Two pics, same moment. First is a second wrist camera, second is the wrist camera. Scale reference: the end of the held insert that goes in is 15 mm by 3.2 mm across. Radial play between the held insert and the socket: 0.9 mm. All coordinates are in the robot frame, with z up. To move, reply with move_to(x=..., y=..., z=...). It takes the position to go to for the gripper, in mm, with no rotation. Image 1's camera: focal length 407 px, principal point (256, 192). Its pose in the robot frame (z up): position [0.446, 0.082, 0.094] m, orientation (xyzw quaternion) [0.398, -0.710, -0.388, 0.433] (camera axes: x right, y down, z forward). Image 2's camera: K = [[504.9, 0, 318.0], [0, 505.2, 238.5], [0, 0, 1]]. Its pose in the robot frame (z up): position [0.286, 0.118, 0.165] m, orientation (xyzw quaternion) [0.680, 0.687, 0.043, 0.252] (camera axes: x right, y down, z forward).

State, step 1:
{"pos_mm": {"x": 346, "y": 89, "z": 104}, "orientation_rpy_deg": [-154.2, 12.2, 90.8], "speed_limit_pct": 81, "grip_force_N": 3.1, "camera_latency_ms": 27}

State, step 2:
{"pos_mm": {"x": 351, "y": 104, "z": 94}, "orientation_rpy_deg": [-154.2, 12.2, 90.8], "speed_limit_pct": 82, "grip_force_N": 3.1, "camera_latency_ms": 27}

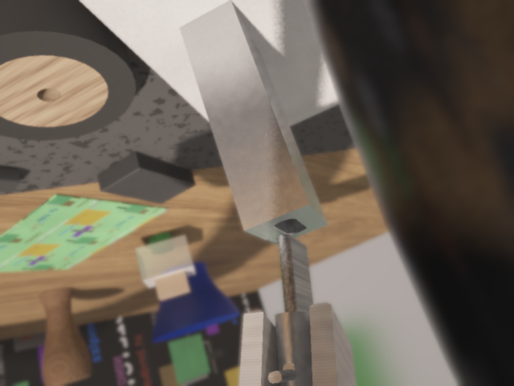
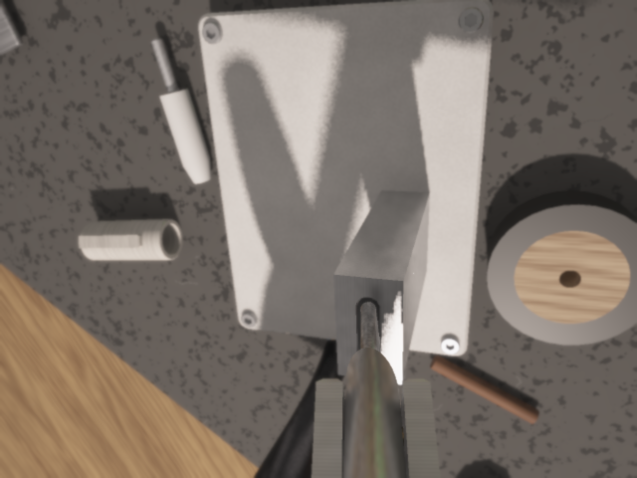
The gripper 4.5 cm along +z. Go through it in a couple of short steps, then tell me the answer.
Now at {"x": 351, "y": 104, "z": 94}
Move by {"x": 0, "y": 0, "z": 45}
x: 351 + 0 = 351
y: 104 + 0 = 104
z: 94 + 45 = 139
Final answer: move_to(x=351, y=104, z=139)
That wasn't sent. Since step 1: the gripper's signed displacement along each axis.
{"x": 5, "y": 15, "z": -10}
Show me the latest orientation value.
[-154.2, 12.2, 90.8]
